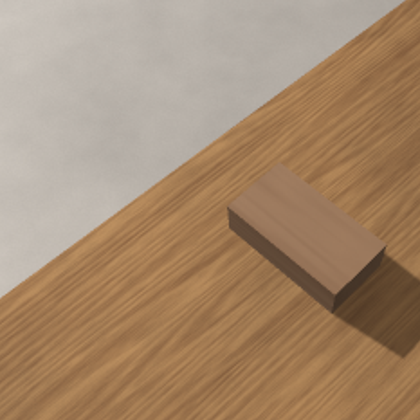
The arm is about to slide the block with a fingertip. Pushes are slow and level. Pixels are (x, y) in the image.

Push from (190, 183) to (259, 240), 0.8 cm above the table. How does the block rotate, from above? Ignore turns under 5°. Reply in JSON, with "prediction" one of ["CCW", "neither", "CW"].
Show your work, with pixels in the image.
In the image, it goes mostly right.
The center of mass is at (304, 236).
The push's line passes below the center of mass.
Pushing right, below the center of mass, turns it counterclockwise.
Answer: {"prediction": "CCW"}
